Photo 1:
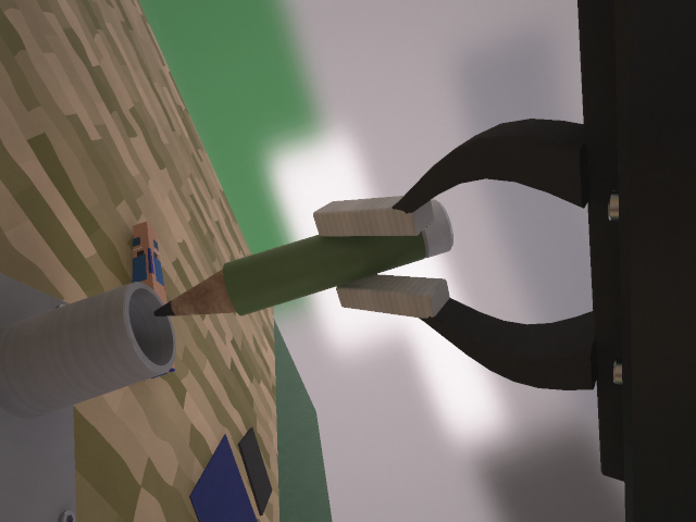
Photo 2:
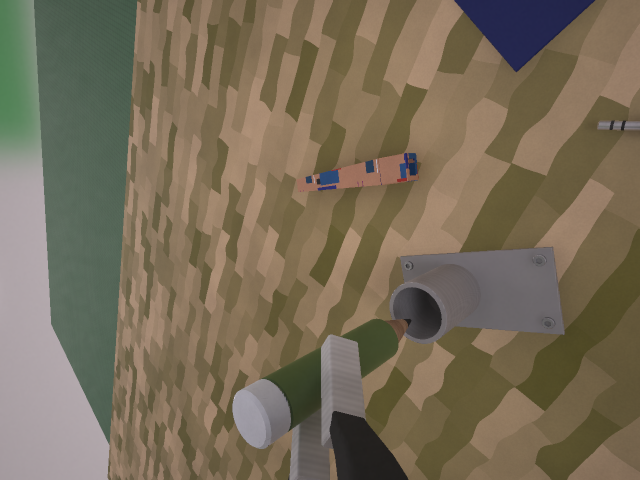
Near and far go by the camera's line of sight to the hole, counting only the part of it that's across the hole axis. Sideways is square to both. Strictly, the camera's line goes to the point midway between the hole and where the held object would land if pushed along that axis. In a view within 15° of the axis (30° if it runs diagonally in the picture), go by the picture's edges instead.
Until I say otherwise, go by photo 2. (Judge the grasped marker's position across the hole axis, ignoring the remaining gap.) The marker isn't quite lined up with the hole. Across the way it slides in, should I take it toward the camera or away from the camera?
toward

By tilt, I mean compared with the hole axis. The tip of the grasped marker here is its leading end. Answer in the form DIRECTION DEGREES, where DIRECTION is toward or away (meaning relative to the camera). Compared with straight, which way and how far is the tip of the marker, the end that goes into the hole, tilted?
away 2

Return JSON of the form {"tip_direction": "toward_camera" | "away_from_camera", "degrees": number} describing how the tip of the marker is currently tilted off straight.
{"tip_direction": "away_from_camera", "degrees": 2}

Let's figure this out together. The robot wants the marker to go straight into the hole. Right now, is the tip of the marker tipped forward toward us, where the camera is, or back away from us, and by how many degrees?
Back away from us, 2 degrees.

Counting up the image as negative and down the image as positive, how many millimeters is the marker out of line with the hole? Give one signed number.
+1 mm
